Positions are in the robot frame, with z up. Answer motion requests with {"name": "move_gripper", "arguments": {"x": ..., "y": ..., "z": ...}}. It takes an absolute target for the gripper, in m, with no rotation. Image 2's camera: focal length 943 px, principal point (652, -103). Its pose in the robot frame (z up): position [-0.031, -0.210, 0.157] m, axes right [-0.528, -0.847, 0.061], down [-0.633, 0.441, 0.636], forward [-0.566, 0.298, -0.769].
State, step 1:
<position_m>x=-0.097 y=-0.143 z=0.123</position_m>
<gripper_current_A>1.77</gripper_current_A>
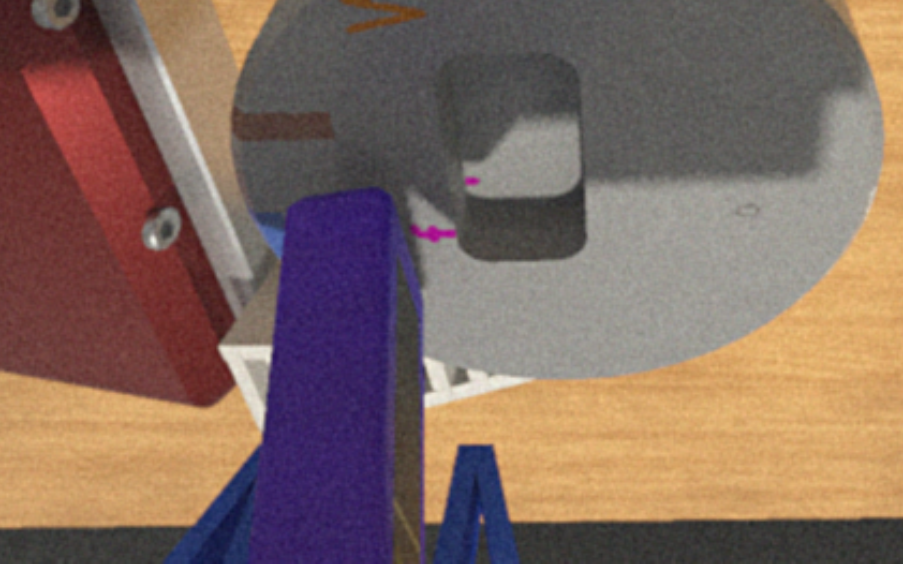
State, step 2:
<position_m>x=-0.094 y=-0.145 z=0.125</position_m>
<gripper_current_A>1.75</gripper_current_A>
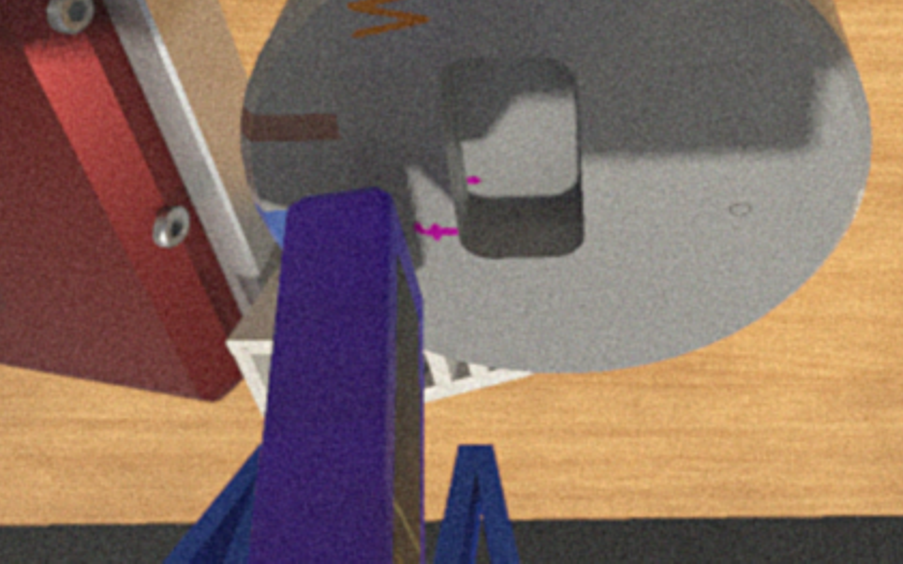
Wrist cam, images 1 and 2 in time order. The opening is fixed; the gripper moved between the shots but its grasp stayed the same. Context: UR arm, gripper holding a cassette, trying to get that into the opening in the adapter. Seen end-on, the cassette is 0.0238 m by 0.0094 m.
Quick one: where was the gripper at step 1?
x=-0.097 y=-0.143 z=0.123
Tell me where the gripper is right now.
x=-0.094 y=-0.145 z=0.125
